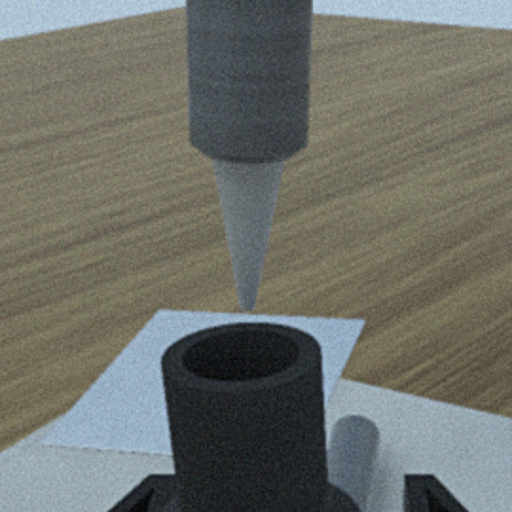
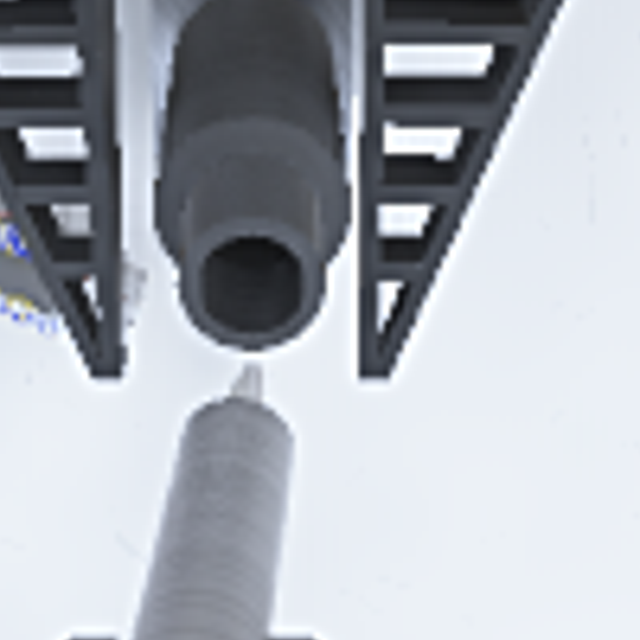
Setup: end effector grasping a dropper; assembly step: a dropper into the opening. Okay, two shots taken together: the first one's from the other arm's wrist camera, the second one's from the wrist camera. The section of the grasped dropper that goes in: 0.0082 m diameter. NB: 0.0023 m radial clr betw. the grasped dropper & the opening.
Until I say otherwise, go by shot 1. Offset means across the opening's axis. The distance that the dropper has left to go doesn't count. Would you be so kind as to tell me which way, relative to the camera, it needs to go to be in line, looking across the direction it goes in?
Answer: Toward the camera

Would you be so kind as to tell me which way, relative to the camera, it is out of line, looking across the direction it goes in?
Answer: Away from the camera

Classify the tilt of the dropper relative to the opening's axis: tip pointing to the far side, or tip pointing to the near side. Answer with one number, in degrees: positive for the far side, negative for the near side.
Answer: 1.2

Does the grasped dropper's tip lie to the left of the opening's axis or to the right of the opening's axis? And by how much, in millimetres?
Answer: 1 mm right

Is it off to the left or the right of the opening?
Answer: right

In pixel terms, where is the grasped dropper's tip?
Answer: (247, 308)

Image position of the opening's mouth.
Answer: (241, 354)

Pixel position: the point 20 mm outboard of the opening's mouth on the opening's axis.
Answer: (225, 172)

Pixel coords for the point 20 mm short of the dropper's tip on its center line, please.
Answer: (248, 136)

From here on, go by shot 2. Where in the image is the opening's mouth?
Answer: (251, 285)

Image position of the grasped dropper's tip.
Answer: (253, 366)

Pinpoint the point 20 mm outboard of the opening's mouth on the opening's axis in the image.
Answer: (251, 365)

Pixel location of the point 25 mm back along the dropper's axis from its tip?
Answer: (232, 474)

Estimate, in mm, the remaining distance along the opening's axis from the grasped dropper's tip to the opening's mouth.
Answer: 1 mm

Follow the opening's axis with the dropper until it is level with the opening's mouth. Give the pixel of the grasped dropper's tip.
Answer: (253, 361)

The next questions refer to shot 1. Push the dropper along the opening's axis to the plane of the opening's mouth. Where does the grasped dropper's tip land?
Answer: (247, 317)
